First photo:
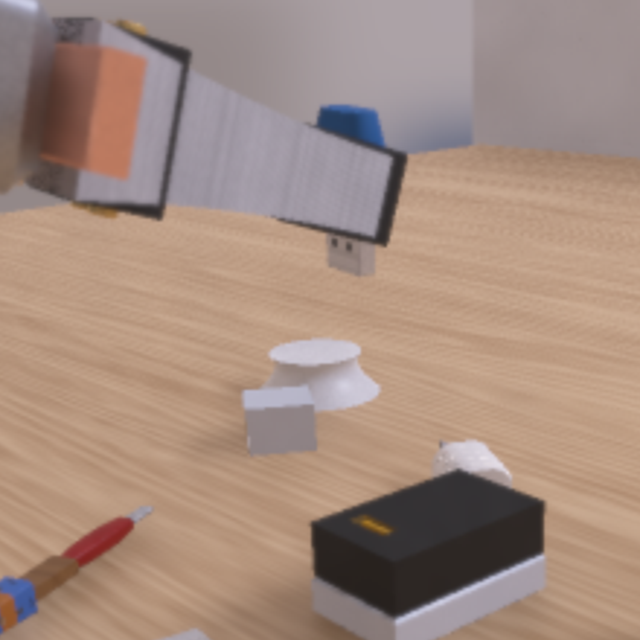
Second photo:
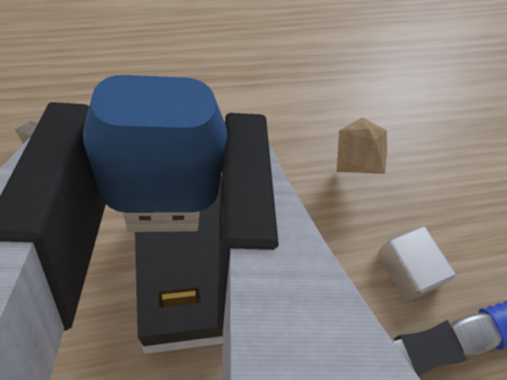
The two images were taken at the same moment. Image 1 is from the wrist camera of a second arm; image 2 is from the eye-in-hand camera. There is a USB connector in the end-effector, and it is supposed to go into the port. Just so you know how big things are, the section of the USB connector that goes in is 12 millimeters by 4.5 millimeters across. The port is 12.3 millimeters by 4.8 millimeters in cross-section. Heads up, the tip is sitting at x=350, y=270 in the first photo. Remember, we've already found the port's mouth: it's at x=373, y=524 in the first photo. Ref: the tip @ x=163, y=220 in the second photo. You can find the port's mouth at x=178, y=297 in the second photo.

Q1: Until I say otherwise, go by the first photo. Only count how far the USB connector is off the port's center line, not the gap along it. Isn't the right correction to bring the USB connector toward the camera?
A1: No
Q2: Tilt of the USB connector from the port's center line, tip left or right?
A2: left
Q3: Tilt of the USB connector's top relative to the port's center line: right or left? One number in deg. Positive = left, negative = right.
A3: -1.6
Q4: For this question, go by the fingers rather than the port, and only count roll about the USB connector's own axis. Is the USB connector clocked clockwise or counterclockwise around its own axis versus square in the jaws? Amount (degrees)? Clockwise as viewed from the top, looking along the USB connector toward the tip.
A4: 3.9 deg counterclockwise
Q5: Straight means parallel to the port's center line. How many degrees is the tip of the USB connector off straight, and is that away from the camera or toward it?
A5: 1.9°, away from the camera
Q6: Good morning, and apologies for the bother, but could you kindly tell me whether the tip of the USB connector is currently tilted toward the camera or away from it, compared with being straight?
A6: Away
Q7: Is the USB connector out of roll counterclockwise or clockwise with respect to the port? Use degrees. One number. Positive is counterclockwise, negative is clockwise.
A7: -4.1
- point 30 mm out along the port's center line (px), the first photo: x=368, y=404
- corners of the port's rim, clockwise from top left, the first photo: x=349, y=520, x=365, y=514, x=398, y=529, x=382, y=535
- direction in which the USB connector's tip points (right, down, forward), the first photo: [-0.01, 0.88, 0.48]
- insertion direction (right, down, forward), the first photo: [0.02, 0.89, 0.45]
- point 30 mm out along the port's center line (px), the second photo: x=173, y=262
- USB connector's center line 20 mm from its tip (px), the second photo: x=158, y=158
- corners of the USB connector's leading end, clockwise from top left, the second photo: x=128, y=208, x=197, y=208, x=197, y=231, x=126, y=232
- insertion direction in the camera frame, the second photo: [-0.10, 0.48, 0.87]
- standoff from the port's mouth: 60.4 mm
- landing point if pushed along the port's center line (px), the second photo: x=178, y=308
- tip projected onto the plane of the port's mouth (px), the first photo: x=362, y=528
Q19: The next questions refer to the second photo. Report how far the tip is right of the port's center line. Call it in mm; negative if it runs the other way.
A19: -0.7
